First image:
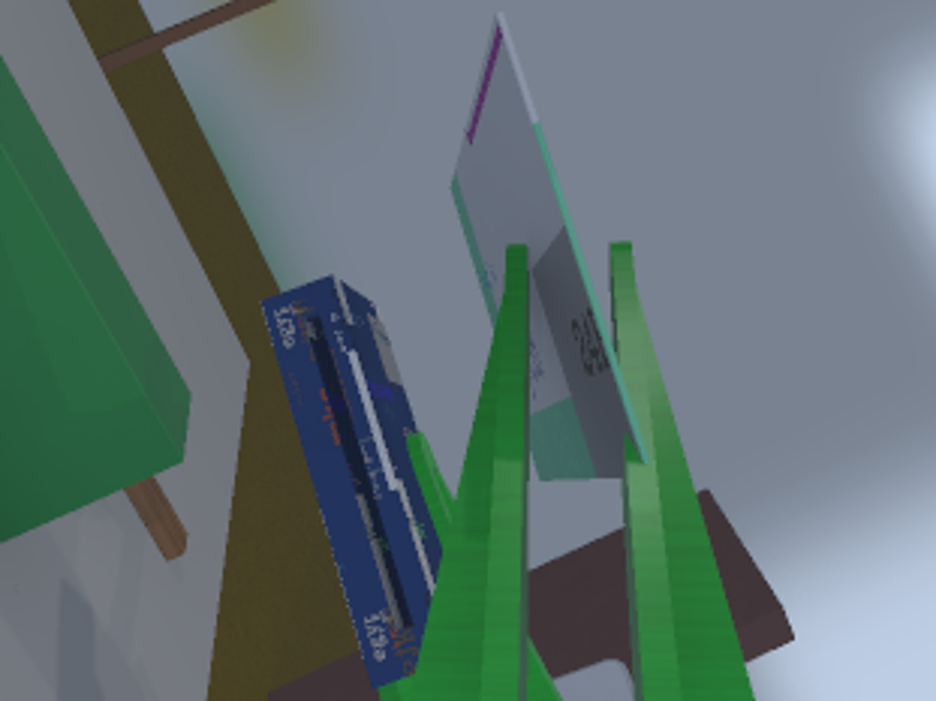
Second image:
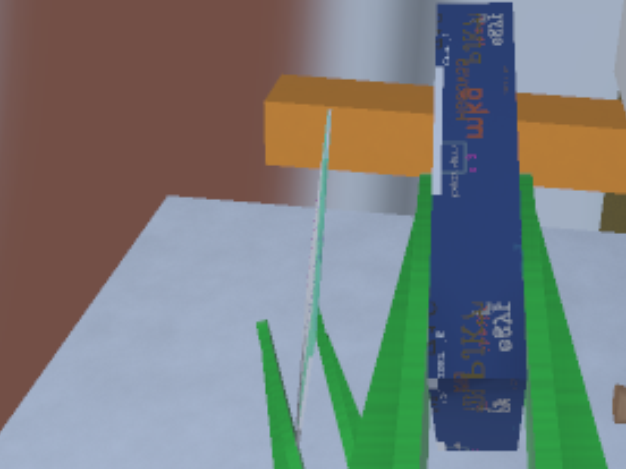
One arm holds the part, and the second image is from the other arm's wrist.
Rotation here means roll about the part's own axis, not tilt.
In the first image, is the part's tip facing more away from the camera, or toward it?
away
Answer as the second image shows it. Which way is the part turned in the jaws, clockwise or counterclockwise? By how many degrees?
clockwise, 16.7°
